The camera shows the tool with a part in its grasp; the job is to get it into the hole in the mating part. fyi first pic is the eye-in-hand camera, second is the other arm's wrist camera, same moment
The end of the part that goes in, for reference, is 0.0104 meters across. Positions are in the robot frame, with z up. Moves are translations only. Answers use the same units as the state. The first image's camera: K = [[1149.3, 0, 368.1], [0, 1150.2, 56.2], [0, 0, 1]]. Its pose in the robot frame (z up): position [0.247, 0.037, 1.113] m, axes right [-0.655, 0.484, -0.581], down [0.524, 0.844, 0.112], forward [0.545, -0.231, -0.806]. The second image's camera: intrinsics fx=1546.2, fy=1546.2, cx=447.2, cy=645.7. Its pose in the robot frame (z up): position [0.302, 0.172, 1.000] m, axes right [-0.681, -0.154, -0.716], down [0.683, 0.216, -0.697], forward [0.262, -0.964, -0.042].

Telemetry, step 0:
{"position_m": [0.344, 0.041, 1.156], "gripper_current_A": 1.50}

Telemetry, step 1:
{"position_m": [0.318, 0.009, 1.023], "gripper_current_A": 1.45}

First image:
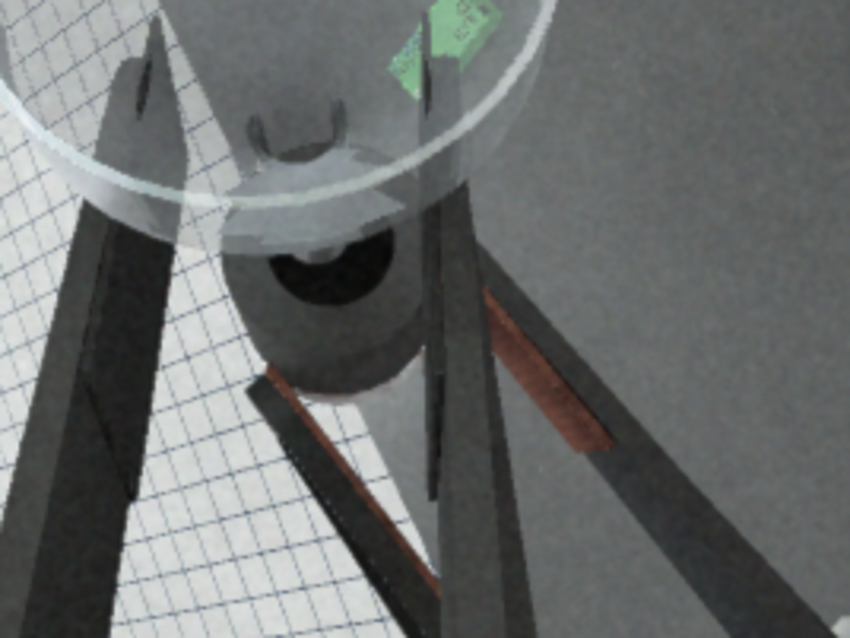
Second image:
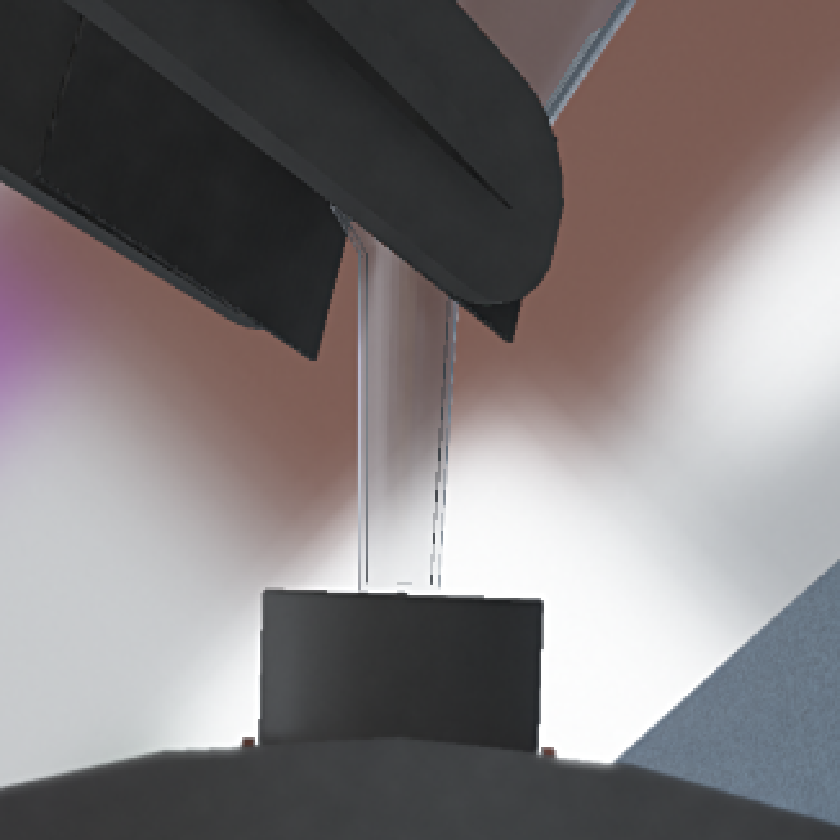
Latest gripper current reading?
1.45 A
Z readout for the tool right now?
1.023 m
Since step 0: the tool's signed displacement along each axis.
[-0.026, -0.032, -0.133]
